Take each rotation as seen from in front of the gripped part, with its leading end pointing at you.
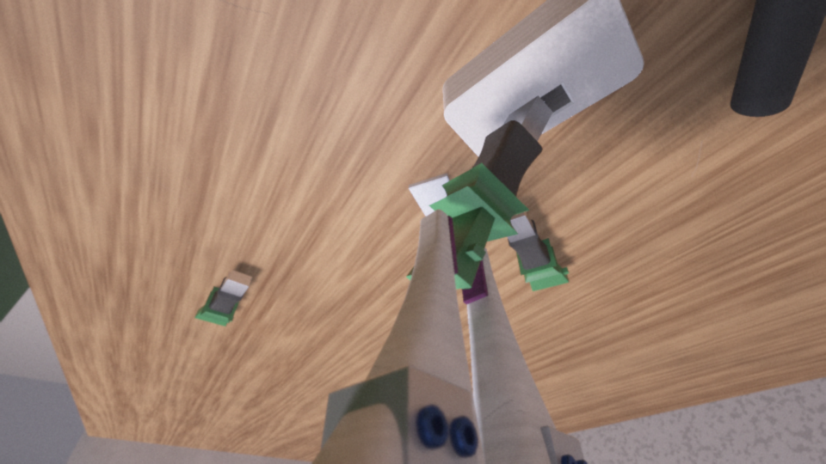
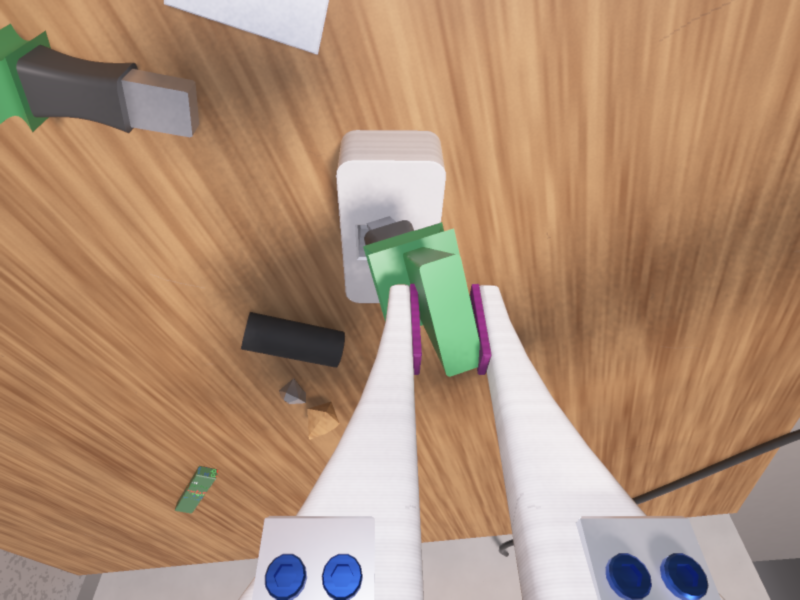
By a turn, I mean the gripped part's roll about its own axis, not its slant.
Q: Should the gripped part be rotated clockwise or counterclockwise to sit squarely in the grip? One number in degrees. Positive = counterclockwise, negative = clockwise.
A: 16

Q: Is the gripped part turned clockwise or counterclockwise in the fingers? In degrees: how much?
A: 16° clockwise

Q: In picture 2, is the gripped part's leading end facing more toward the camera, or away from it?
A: Away
